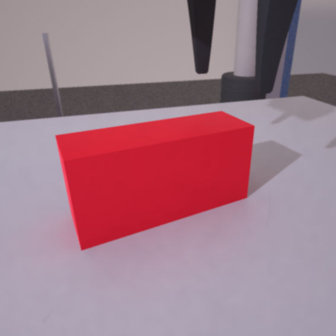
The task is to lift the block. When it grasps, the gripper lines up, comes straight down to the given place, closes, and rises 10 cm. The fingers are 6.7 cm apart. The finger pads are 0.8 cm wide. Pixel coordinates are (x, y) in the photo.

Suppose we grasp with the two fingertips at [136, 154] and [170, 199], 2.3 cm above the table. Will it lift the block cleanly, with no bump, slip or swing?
Yes.
